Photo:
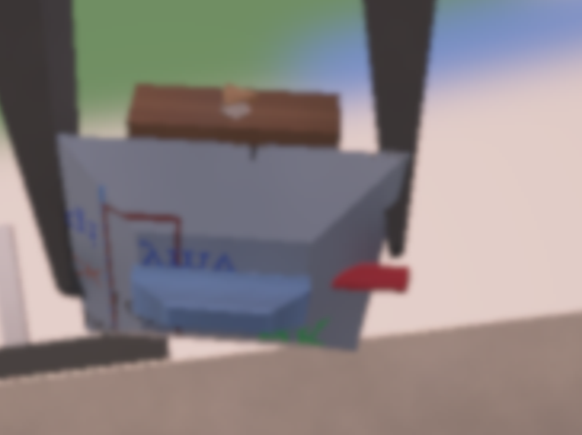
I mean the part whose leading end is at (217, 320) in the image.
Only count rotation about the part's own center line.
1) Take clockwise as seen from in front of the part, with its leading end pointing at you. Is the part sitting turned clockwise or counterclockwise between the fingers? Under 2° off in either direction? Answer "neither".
Clockwise

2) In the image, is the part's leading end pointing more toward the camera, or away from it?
Toward
